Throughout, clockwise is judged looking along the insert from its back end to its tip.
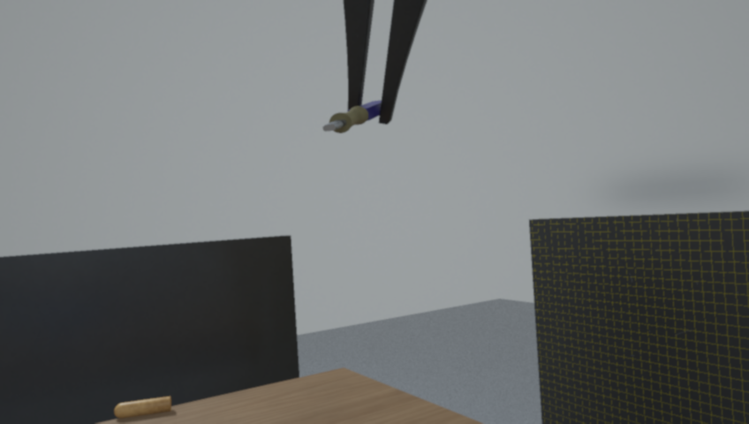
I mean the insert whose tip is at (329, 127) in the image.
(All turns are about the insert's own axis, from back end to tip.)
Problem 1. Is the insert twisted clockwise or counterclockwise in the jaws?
clockwise
